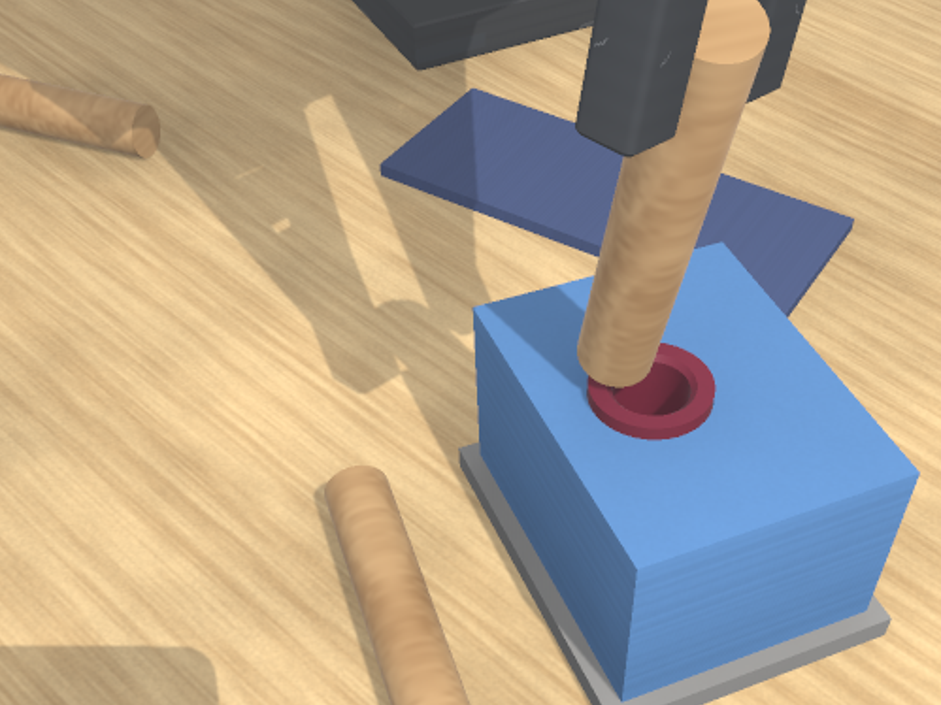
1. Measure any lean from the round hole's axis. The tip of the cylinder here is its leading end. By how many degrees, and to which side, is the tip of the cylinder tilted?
8° to the left
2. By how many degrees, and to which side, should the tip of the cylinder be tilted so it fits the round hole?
8° to the right
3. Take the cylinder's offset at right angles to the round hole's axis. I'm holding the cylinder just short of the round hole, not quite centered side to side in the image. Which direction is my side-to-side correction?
Rightward.
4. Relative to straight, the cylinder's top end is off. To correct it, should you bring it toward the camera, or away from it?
away
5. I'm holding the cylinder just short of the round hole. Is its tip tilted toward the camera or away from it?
Away from the camera.
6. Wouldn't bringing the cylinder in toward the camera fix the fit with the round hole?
Yes
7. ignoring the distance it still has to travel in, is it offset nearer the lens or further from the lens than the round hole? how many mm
further from the lens, 2 mm
